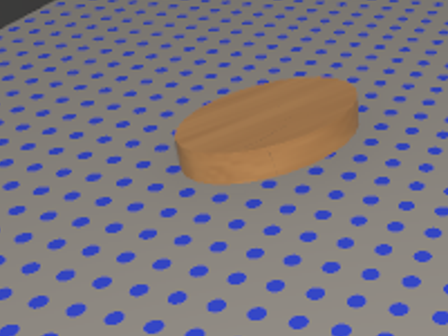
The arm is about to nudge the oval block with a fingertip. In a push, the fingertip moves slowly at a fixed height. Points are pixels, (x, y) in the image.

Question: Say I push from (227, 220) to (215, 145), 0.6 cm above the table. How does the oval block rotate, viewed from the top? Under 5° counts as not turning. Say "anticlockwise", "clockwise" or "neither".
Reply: clockwise
